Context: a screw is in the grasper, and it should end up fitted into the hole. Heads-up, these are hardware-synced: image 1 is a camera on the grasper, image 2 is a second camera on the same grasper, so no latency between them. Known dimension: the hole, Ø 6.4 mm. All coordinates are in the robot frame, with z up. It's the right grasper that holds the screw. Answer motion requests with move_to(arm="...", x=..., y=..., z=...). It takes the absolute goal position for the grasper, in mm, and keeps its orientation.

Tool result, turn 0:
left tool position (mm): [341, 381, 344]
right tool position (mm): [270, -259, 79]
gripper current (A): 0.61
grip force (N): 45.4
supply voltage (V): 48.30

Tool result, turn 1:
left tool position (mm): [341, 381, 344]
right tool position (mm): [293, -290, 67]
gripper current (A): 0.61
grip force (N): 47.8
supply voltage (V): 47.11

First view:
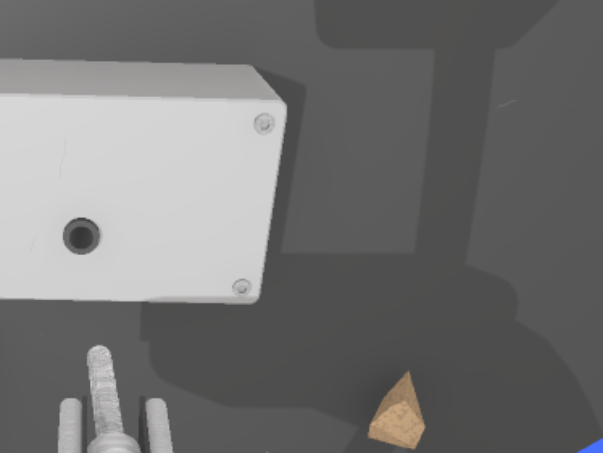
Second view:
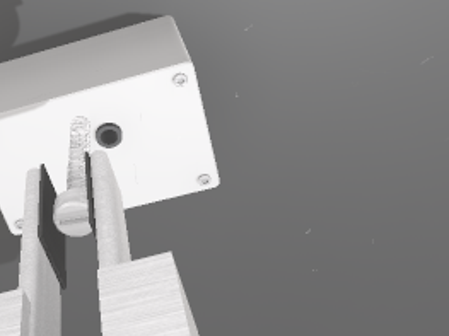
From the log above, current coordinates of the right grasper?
[293, -290, 67]
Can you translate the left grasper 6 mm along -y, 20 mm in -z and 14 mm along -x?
move_to(arm="left", x=327, y=375, z=324)
